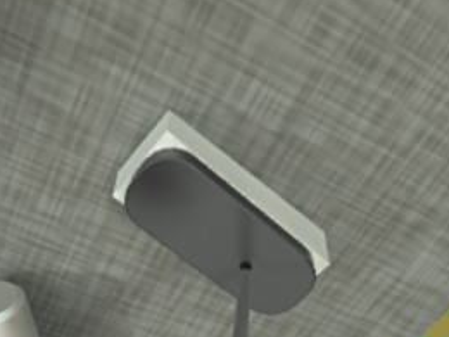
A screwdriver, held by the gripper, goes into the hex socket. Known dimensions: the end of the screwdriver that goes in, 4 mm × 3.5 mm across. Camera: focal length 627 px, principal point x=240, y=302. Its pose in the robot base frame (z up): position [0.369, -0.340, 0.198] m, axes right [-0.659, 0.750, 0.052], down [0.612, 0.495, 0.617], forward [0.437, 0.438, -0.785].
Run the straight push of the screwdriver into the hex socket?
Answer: Not yet. Tilt the screwdriver's tail end 6 degrees away from the viewer, pivoting on its tip. Then push it straight in.

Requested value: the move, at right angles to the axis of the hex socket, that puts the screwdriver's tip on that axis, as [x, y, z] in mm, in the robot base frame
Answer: [0.2, -0.1, 0.0]

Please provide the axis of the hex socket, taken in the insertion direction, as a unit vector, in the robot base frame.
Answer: [0.00, 0.10, -1.00]

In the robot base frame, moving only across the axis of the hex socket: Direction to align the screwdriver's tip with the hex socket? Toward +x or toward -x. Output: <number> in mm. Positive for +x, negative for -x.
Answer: +0.2

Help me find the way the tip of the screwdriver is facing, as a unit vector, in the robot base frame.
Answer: [0.06, 0.19, -0.98]
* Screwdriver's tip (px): x=246, y=274
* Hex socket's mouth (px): x=245, y=266
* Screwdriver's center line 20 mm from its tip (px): x=243, y=303
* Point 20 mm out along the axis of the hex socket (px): x=244, y=300
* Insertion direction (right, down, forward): [0.02, -0.57, 0.82]
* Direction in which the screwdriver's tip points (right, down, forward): [0.05, -0.47, 0.88]
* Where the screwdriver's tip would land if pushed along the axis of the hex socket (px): x=246, y=266
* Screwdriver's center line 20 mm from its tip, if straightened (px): x=245, y=309
